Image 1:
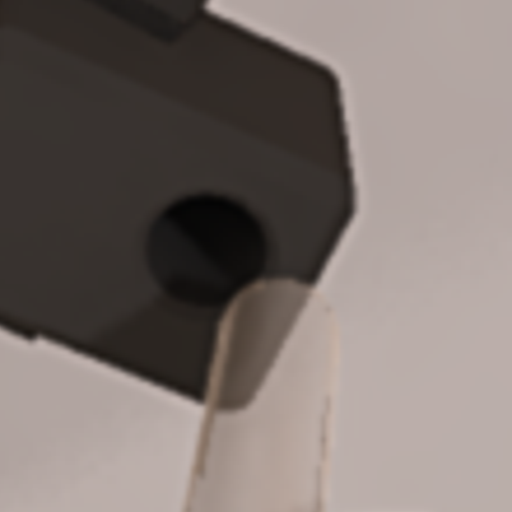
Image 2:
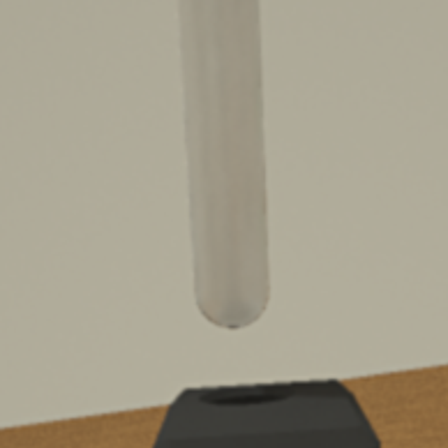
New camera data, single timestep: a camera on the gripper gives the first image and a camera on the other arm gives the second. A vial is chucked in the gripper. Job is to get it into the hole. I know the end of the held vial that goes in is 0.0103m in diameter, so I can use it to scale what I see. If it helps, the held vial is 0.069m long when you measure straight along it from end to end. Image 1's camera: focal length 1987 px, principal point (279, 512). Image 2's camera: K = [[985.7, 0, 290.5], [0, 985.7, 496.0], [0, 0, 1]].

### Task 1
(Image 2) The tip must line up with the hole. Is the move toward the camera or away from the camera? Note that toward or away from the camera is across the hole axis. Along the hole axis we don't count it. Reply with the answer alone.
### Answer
toward

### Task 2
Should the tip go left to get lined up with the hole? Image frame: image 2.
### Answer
no

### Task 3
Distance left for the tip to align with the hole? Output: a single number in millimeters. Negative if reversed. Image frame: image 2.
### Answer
-1.2

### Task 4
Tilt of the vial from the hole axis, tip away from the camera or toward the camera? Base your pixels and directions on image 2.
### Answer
away

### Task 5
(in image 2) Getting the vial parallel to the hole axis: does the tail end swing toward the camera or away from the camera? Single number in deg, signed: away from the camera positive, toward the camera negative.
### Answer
5

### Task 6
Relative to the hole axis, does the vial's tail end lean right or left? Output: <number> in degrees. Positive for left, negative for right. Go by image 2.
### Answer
-1
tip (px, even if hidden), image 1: (283, 314)
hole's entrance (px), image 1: (206, 256)
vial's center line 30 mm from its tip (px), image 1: (258, 485)
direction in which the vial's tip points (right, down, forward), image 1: [0.06, -0.51, 0.86]
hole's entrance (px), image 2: (247, 395)
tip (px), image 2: (233, 327)
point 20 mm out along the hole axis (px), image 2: (236, 241)
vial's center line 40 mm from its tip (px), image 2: (218, 6)
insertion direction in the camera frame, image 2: [0.06, 0.96, 0.28]
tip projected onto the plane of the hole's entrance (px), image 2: (238, 387)
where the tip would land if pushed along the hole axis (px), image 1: (281, 274)

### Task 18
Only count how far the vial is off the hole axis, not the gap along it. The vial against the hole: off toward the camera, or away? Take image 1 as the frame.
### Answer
away

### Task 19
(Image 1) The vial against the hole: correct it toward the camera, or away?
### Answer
toward the camera

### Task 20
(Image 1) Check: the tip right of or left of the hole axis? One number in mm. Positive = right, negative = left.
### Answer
6.8
